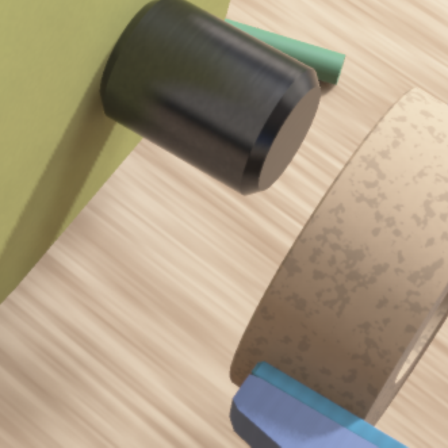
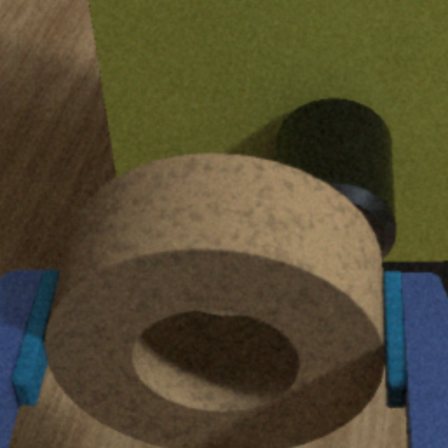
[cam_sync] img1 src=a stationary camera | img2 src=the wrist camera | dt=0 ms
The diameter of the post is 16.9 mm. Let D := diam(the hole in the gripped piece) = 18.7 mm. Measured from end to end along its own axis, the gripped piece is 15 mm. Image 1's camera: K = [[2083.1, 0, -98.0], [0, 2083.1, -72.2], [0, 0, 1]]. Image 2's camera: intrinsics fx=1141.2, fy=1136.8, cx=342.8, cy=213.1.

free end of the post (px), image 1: (290, 138)
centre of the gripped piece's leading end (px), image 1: (324, 234)
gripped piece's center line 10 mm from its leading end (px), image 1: (404, 285)
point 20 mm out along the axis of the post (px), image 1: (445, 226)
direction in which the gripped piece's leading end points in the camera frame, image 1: [-0.79, -0.50, 0.35]
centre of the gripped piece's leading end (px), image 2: (226, 266)
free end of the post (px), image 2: (332, 239)
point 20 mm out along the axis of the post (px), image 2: (331, 353)
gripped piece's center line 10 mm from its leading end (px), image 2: (219, 331)
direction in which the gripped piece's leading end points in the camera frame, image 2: [0.00, -0.71, 0.70]
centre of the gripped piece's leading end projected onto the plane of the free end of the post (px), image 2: (232, 208)
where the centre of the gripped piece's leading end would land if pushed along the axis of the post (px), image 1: (238, 184)
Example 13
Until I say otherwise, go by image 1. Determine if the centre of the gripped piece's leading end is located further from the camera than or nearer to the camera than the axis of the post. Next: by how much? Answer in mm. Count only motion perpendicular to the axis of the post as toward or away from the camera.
nearer, 11.8 mm
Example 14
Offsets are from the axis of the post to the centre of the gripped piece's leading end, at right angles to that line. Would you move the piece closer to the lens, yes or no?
No
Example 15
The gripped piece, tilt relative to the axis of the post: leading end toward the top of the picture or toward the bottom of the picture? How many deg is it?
up, 3°
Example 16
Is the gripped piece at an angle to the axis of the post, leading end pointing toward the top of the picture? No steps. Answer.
yes
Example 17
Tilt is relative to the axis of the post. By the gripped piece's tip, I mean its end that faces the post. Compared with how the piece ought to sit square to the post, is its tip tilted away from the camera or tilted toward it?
Toward it
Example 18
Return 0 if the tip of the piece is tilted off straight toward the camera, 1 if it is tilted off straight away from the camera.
0
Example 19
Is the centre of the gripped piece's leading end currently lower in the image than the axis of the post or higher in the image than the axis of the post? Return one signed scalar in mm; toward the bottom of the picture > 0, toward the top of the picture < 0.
+7.4
